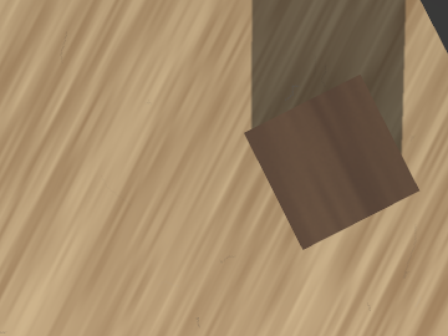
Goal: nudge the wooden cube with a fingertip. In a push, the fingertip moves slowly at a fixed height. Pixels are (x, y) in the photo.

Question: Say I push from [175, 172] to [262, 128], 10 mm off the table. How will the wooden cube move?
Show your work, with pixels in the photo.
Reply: In the photo, it goes mostly right.
The center of mass is at [328, 161].
The push's line passes above the center of mass.
Pushing right, above the center of mass, turns it clockwise.
Answer: It slides, and turns clockwise by about 15° (seen from above).
